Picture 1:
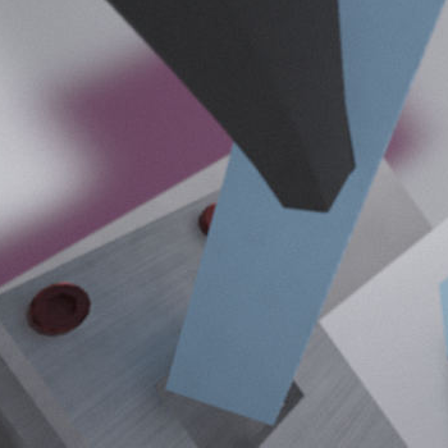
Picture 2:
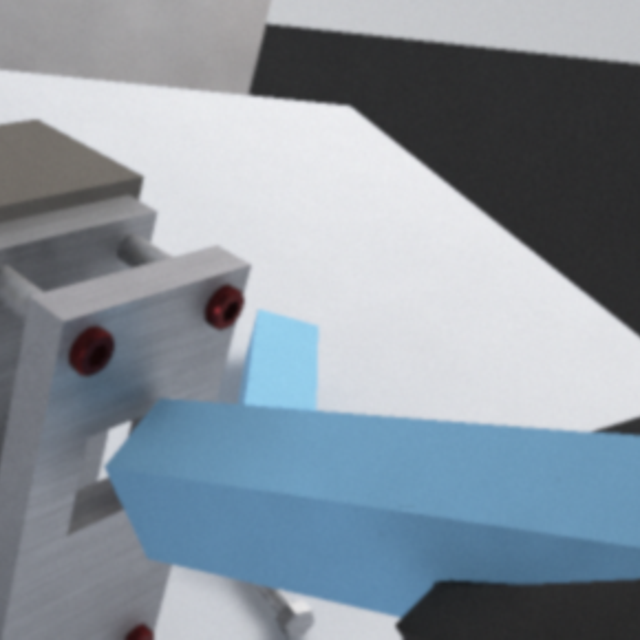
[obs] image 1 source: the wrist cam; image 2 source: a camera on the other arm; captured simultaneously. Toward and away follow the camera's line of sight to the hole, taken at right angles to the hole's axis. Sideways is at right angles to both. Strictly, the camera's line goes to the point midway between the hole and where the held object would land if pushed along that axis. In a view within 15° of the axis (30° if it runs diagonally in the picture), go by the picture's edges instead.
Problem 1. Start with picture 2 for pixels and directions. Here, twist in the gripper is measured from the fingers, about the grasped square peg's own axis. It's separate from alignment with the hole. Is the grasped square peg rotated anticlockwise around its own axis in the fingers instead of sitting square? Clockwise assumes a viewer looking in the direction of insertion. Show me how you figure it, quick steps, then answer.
Across its tip, its midline runs from [130, 434] to [168, 516]
Square in the fingers, that would run from [132, 433] to [167, 517]
So it's rolled about 2° anticlockwise
Answer: yes
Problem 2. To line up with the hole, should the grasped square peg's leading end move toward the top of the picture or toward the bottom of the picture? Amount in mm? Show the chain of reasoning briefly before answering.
Tip at [149, 475], hole at [120, 469]
Gap along the axis ≈ 5.1 mm
Pushed straight in, it lands at [124, 454]
Its miss has a component of 14.4 px toward the top of the picture
Scale that way ≈ 6.81 px/mm
Offset = 14.4 / 6.81 = 2.1 mm
Answer: down, 2.1 mm
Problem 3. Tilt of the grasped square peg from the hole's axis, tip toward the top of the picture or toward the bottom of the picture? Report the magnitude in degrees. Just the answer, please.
down, 25 degrees
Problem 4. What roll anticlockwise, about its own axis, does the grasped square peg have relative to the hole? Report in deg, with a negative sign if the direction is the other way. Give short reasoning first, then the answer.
Across its tip, its midline runs from [130, 434] to [168, 516]
Matched to the hole, that would run from [140, 427] to [159, 525]
So it's rolled about 19° anticlockwise
Answer: 19
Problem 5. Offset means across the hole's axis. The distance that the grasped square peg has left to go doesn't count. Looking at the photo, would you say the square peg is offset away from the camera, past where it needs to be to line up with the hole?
No
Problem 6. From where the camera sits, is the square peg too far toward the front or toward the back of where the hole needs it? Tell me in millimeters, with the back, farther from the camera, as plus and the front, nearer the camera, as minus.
-1.9 mm
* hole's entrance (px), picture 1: [236, 391]
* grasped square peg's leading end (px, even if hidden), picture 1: [242, 367]
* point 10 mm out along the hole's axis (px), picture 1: [269, 374]
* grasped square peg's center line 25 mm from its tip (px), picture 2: [314, 501]
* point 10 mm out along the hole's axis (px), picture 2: [171, 513]
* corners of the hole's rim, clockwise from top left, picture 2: [87, 438], [172, 404], [149, 497], [66, 536]
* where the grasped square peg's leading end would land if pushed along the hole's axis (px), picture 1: [226, 376]
